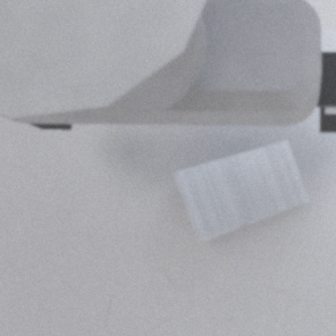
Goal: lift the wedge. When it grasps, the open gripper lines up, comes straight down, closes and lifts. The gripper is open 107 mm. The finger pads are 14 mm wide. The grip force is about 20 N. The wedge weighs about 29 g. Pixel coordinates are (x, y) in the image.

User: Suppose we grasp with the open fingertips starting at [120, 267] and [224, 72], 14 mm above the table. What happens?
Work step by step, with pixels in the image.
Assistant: Way in: clear.
The fingers overlap it by 18 mm from their tips.
They only catch its edge, so the first finger pushes it aside.
Answer: A finger catches its edge, and pushes it aside.
